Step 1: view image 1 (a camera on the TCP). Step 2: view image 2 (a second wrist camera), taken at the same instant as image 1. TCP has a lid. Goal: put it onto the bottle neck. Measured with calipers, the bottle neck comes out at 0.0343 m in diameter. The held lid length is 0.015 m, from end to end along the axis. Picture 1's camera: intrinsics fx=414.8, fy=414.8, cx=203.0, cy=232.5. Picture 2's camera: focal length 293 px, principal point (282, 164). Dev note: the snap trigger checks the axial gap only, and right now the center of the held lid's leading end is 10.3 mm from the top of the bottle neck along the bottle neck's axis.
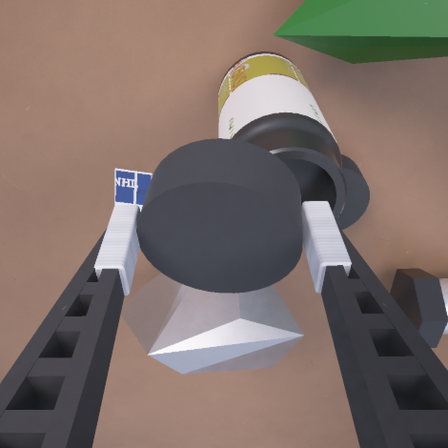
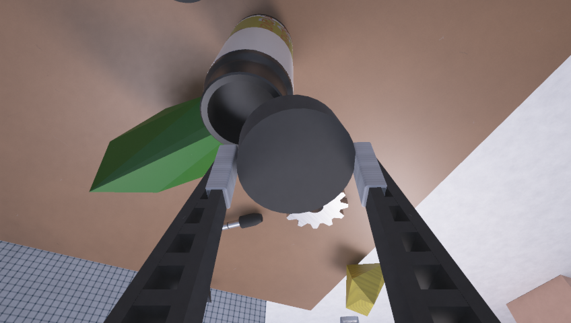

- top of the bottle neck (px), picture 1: (287, 202)
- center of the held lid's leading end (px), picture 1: (224, 201)
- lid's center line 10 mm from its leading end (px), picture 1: (220, 228)
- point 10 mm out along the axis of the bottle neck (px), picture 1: (292, 222)
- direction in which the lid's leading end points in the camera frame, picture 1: [0.13, -0.73, 0.67]
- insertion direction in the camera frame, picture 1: [0.02, -0.62, 0.79]
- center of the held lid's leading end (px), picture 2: (291, 146)
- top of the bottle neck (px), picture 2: (243, 115)
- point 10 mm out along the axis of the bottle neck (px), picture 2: (240, 129)
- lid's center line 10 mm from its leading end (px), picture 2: (294, 158)
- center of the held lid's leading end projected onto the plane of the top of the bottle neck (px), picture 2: (291, 131)
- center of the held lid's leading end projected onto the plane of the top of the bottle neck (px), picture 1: (223, 180)

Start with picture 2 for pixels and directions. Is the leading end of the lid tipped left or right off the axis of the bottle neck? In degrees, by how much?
5° left

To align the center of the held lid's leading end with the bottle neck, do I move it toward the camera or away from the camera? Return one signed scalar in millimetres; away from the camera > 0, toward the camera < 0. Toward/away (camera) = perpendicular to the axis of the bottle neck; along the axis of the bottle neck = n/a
-4.4

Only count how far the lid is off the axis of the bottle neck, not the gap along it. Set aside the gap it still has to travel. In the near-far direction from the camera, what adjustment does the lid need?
Move it nearer the camera.

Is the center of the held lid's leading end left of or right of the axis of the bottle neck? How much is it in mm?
19.4 mm right

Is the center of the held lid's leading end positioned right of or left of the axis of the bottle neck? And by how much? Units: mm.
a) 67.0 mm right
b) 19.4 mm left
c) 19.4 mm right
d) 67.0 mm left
c

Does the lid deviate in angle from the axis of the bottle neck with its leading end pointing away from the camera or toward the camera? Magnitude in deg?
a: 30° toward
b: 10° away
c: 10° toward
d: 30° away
b

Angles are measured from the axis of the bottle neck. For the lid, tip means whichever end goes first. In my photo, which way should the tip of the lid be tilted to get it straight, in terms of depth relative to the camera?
Toward the camera

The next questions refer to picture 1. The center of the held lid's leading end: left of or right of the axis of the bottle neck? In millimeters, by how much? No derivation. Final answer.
16.9 mm left

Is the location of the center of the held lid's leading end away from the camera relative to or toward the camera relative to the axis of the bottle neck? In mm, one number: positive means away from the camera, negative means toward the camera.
-10.5

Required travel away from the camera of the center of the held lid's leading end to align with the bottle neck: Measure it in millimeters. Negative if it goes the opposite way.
+10.5
